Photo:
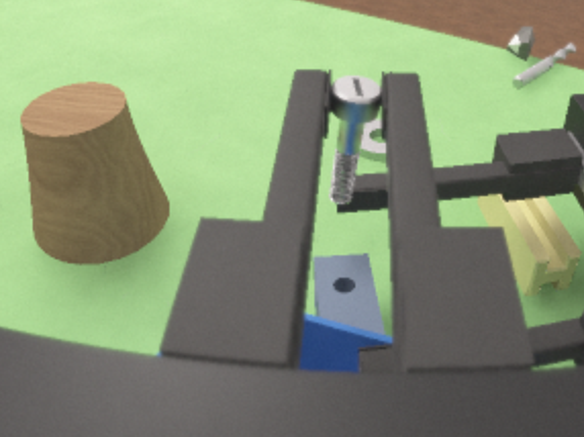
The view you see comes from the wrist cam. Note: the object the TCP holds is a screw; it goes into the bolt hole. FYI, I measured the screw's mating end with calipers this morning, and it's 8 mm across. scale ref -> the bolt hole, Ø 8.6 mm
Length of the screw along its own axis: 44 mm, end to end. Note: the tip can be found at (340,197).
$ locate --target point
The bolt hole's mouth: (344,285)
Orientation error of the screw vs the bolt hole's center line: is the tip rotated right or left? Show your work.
Tip at (340,197)
30 mm back along its center line: (351,124)
If it were straight, that would be at (341,121)
The difference has a component of 10.2 px right
At about 3.22 px/mm, that's 10.2 / 3.22 = 3.2 mm
Its rear end leans asin(3.2 / 30) = 6° that way, so its tip points left
Answer: Left
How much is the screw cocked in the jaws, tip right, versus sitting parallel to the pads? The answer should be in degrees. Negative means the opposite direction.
-6
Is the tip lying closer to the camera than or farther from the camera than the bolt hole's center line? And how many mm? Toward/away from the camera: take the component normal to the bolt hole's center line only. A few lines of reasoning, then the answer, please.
Tip at (340,197), bolt hole at (344,285)
Gap along the axis ≈ 43.8 mm
Pushed straight in, it lands at (338,285)
Its miss has a component of 0.2 px closer to the camera
Scale that way ≈ 1.86 px/mm
Offset = 0.2 / 1.86 = 0.1 mm
Answer: Closer, 0.1 mm
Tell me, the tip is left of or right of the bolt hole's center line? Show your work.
Tip at (340,197), bolt hole at (344,285)
Gap along the axis ≈ 43.8 mm
Pushed straight in, it lands at (338,285)
Its miss has a component of 5.7 px left
Scale that way ≈ 2.59 px/mm
Offset = 5.7 / 2.59 = 2.2 mm
Answer: Left
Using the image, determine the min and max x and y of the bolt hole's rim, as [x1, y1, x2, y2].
[333, 277, 355, 293]
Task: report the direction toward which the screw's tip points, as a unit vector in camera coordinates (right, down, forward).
[-0.11, 0.84, 0.52]
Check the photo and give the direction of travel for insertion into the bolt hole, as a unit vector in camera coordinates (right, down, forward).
[-0.01, 0.88, 0.47]
